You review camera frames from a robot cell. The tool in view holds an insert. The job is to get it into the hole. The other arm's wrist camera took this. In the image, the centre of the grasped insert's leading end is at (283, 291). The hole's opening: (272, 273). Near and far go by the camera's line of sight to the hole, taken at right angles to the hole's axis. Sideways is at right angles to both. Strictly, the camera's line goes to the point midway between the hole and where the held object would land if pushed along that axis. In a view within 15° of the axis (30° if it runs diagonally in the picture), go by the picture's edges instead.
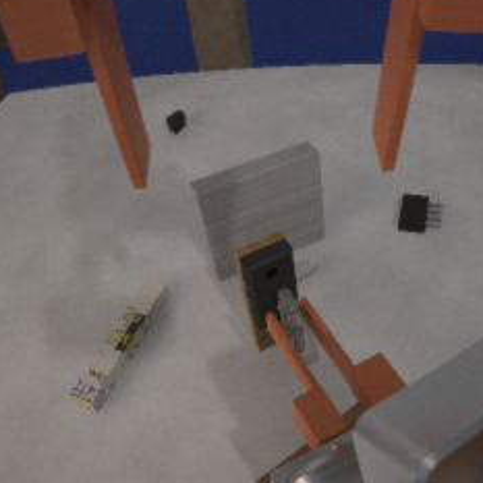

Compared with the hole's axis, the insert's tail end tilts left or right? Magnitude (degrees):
left, 12.4 degrees
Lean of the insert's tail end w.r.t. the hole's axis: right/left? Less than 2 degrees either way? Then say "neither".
left
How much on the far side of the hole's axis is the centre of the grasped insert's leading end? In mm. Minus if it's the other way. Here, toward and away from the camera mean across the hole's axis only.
2.2
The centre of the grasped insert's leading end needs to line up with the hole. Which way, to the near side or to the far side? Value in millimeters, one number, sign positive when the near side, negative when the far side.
2.2
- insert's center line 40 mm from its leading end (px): (307, 355)
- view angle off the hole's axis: 49.7 degrees
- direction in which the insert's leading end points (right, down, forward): [-0.29, -0.60, 0.74]
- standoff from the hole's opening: 12.0 mm
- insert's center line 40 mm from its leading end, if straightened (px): (326, 348)
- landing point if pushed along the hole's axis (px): (272, 276)
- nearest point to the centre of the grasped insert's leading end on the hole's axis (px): (283, 288)
